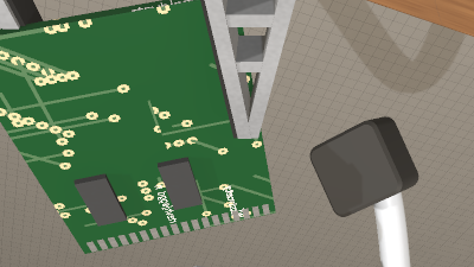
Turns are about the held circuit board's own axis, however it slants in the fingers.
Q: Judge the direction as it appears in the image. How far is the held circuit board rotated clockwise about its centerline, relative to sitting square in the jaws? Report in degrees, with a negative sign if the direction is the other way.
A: -14

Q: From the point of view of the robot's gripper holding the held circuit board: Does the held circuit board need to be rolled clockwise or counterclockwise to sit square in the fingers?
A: Clockwise
